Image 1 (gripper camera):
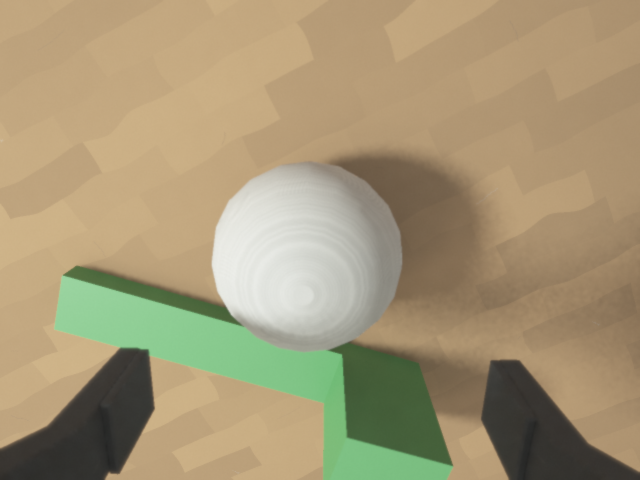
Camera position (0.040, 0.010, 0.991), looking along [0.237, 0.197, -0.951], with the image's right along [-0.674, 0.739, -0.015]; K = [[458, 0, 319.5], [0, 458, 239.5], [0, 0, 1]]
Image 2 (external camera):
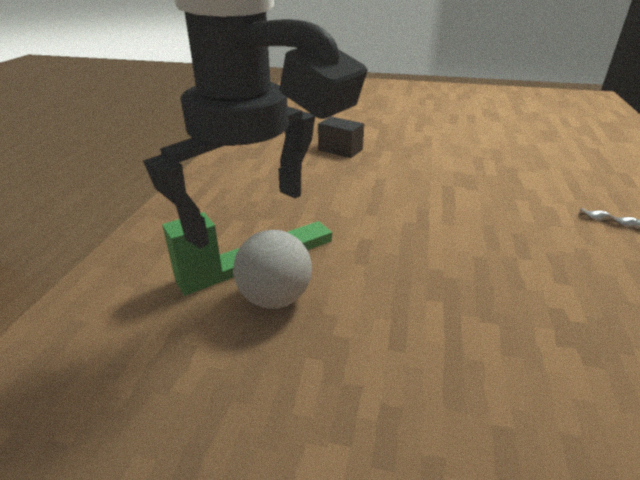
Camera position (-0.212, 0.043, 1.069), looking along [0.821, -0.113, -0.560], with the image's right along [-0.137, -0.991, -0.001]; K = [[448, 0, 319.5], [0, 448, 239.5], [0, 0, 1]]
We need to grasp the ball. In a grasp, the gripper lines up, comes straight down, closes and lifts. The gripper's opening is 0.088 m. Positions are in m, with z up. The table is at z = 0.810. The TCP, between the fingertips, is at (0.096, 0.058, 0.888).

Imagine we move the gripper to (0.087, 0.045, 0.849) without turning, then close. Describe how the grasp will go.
It's held firmly, and lifts cleanly.
